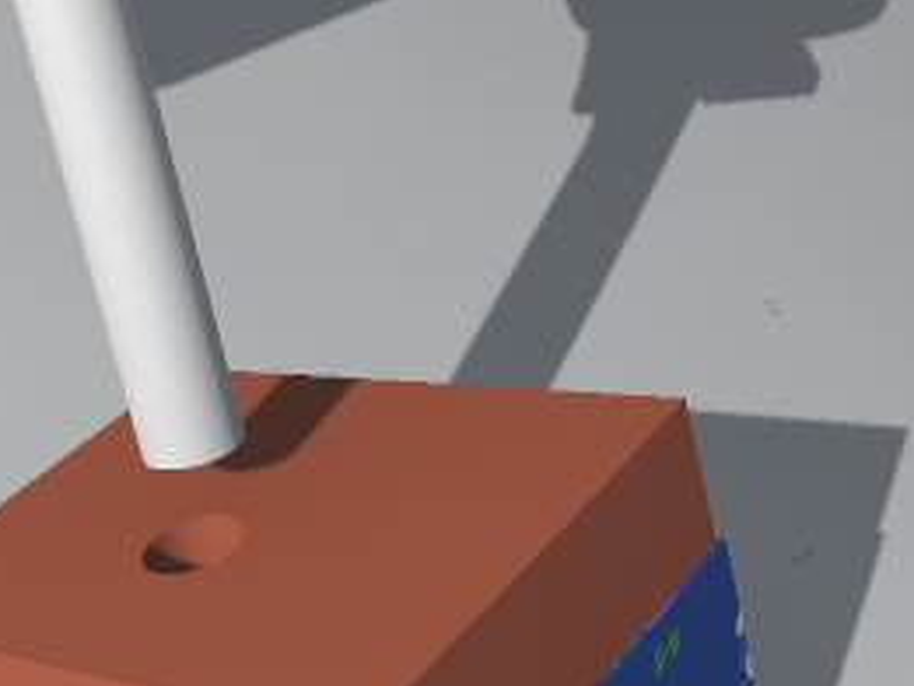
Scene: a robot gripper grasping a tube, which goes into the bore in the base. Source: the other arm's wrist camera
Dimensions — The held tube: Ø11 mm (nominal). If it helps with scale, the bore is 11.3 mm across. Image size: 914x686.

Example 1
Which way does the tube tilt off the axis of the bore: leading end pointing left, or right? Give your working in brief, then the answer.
Leading end at (194, 446)
30 mm back along its center line: (120, 175)
If it were straight, that would be at (99, 185)
The difference has a component of 22.8 px right
At about 10.05 px/mm, that's 22.8 / 10.05 = 2.3 mm
Its tail end leans asin(2.3 / 30) = 4° that way, so its leading end points left
So: Left
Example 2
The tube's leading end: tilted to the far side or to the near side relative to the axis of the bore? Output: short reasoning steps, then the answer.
Leading end at (194, 446)
30 mm back along its center line: (120, 175)
If it were straight, that would be at (99, 185)
The difference has a component of 3.3 px to the far side
At about 2.6 px/mm, that's 3.3 / 2.6 = 1.3 mm
Its tail end leans asin(1.3 / 30) = 2° that way, so its leading end points to the near side
So: Near side
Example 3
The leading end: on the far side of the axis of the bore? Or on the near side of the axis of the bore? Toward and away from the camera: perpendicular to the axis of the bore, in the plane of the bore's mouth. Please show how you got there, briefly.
Leading end at (194, 446), bore at (194, 544)
Gap along the axis ≈ 6.6 mm
Pushed straight in, it lands at (213, 499)
Its miss has a component of 34.9 px to the far side
Scale that way ≈ 4.18 px/mm
Offset = 34.9 / 4.18 = 8.3 mm
So: Far side
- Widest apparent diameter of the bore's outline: 110 px
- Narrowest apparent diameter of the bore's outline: 49 px
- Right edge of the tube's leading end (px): (244, 431)
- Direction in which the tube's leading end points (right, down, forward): [0.25, 0.91, 0.34]
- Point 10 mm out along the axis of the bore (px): (163, 459)
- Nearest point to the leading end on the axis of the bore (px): (173, 488)
